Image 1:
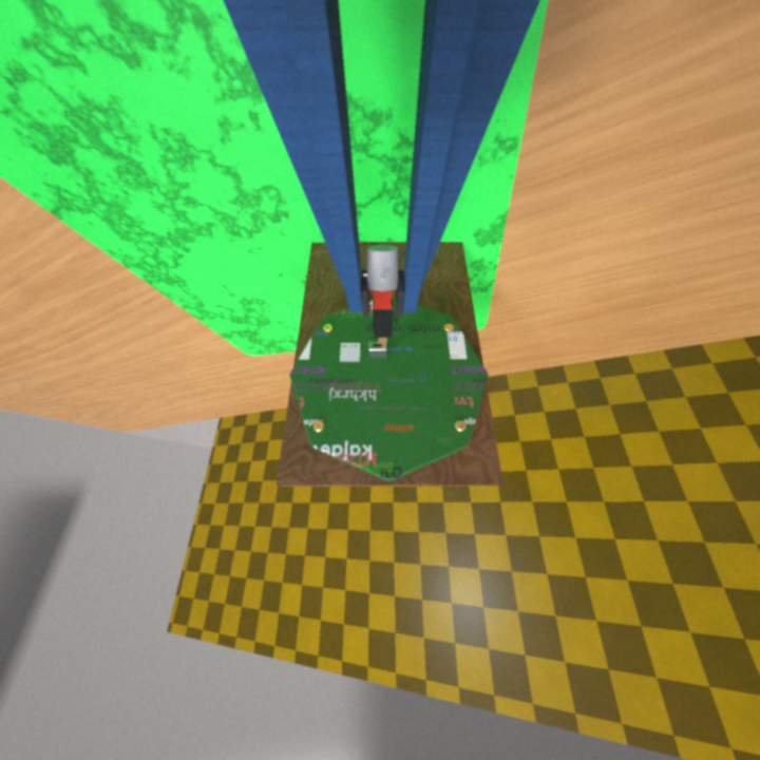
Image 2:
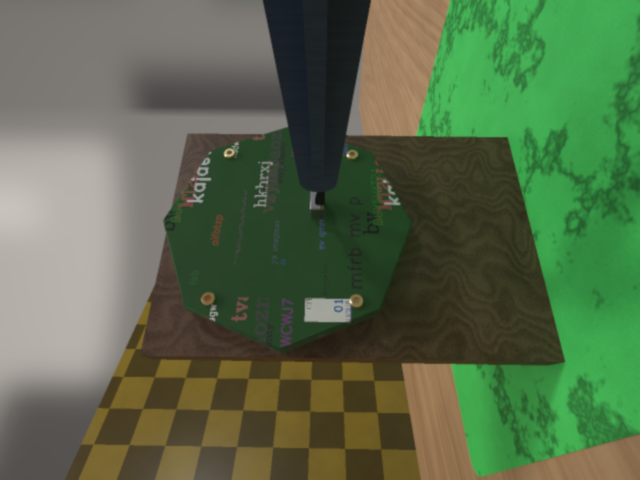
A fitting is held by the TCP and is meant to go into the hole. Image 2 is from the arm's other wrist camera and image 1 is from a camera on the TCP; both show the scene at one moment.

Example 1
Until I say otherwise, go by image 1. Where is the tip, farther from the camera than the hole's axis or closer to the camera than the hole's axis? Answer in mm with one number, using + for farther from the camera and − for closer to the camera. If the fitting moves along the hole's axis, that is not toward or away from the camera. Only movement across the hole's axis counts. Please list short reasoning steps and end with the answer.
Image 1: tip at (382, 342), hole at (377, 345)
Image 2: tip at (320, 204), hole at (316, 199)
Let g be the gap along the axis, d the offset away from image 1's camera, and s the offset to the right in image 1
s ≈ 2.5 mm
In image 1 it looks 1.3 mm out along the axis: 0.5 g + 0.86 d - 0.02 s = 1.3
In image 2 it looks 1.4 mm across the axis (right is positive): 1.0 d - 0.01 s = 1.4
Solving: g = 0.2 mm, d = 1.4 mm
So: 1.4
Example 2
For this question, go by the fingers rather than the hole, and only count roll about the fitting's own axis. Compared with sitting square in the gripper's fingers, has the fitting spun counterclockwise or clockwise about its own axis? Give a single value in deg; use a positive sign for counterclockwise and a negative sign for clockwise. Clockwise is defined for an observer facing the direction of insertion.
0
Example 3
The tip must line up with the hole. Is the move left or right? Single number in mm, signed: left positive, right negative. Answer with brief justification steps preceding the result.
Tip at (382, 342), hole at (377, 345)
Gap along the axis ≈ 0.2 mm
Pushed straight in, it lands at (382, 342)
Its miss has a component of 5.3 px right
Scale that way ≈ 2.09 px/mm
Offset = 5.3 / 2.09 = 2.5 mm
So: 2.5
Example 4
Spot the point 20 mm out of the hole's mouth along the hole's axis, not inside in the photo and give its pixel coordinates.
(376, 320)
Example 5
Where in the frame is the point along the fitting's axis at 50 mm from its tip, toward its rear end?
(382, 262)
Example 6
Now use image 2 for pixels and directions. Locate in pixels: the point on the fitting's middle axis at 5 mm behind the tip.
(320, 197)
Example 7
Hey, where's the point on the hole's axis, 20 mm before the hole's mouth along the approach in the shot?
(316, 167)
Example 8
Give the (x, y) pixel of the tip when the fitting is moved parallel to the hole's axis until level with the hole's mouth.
(320, 205)
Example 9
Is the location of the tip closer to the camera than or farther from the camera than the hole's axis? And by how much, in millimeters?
Closer, 2.5 mm
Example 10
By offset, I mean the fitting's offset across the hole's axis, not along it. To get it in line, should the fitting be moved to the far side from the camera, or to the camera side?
To the far side from the camera, 2.5 mm.
